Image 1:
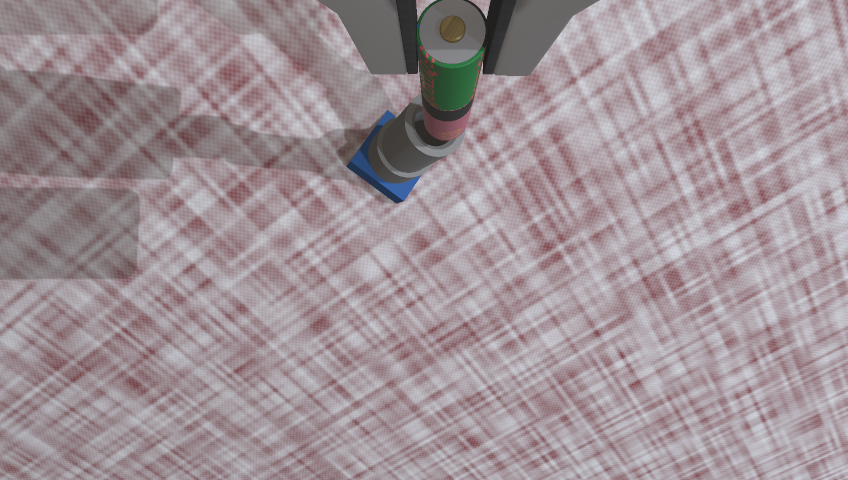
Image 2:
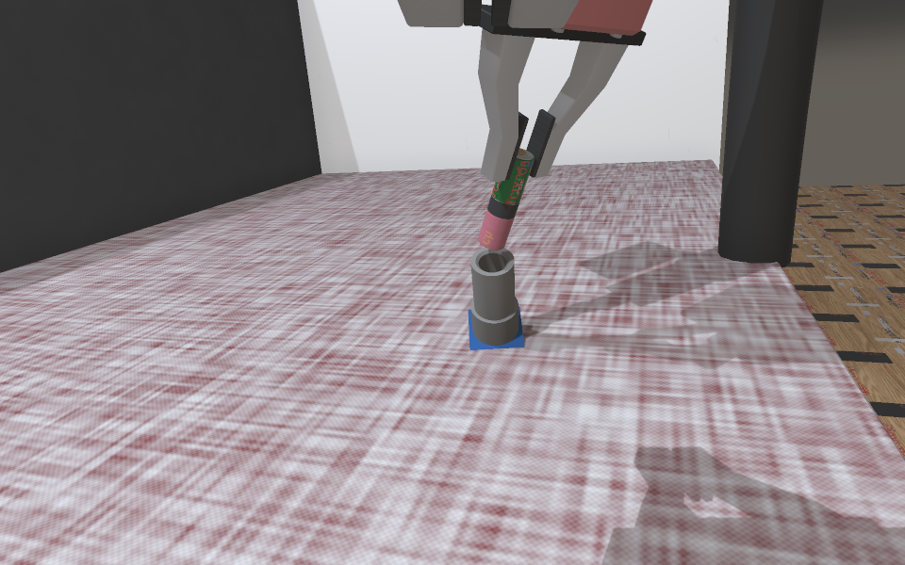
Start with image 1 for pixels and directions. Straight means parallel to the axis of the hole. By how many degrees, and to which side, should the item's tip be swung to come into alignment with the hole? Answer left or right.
21 degrees, left

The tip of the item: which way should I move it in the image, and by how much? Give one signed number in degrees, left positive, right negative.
21°

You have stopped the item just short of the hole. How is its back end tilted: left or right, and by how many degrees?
Left, 21°

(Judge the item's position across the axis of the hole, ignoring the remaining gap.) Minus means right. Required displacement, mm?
-0.8 mm

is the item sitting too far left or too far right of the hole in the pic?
too far left

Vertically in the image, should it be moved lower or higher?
Higher

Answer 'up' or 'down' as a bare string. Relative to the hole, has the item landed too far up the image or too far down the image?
down

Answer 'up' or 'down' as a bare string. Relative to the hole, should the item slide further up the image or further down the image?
up

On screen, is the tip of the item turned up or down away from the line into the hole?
down

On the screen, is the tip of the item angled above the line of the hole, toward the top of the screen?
No

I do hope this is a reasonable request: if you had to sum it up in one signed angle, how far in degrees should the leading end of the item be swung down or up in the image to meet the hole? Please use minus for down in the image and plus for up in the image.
+2°
